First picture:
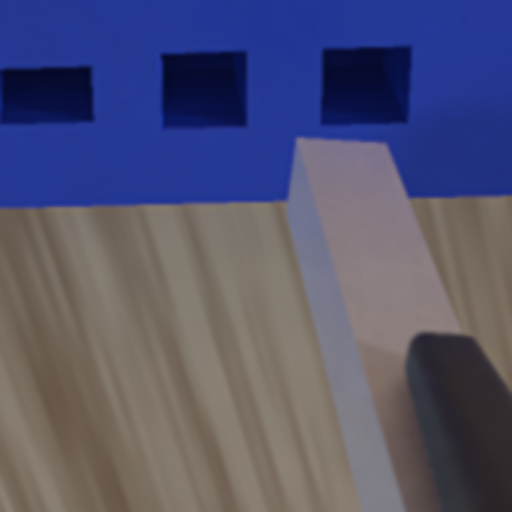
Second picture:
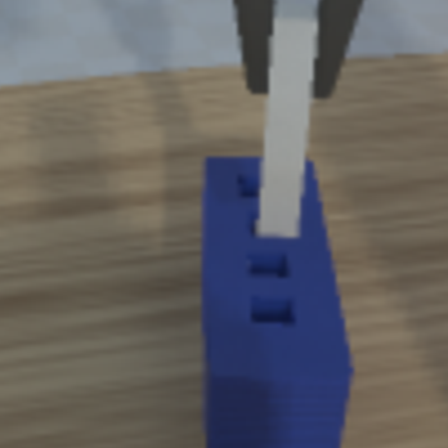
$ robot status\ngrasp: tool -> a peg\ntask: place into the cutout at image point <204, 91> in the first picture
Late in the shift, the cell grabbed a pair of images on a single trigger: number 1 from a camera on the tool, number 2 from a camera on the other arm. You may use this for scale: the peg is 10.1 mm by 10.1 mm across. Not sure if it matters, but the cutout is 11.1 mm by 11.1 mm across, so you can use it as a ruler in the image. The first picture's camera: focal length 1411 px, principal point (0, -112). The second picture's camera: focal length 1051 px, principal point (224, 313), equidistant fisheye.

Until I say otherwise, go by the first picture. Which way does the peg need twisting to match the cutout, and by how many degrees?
Counterclockwise, 6°
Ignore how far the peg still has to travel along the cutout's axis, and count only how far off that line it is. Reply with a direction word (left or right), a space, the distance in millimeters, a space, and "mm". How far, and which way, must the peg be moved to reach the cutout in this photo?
left 12.8 mm
